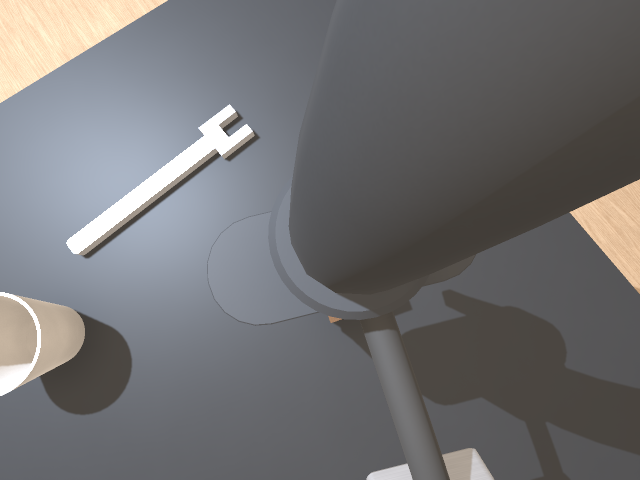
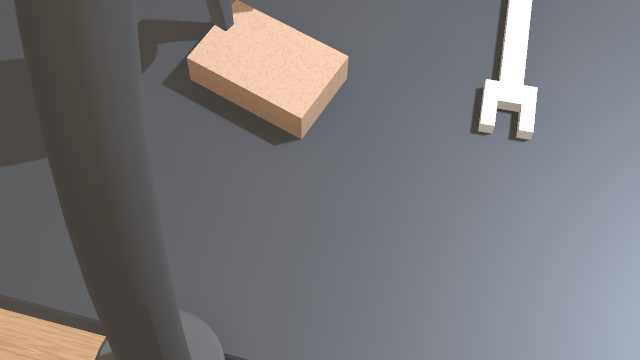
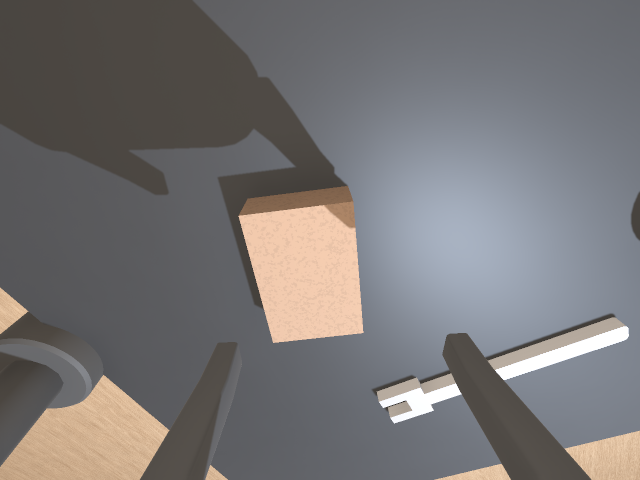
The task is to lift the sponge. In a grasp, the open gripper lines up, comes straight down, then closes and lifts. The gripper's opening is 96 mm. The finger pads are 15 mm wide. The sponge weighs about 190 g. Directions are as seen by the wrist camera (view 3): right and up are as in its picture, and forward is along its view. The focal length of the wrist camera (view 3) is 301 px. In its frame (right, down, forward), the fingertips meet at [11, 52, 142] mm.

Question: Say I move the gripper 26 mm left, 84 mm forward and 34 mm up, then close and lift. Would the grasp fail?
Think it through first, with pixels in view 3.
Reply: Open fingertips: [234, 265] and [362, 260]
Their height above the table: 10 mm
Way in: clear.
The fingers overlap it by 21 mm from their tips.
Width at the pads: 71 mm
Once gripped, the pads press on it about 5° from head-on.
Weight: about 190 g
Center of mass: [308, 269], 3 mm horizontally from the middle of where it's gripped
The pads can hold that.
Answer: No

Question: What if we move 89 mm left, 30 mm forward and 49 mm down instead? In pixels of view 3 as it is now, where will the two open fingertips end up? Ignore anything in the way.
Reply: [96, 420] and [265, 413]

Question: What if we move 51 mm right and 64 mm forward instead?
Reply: [339, 318] and [479, 312]
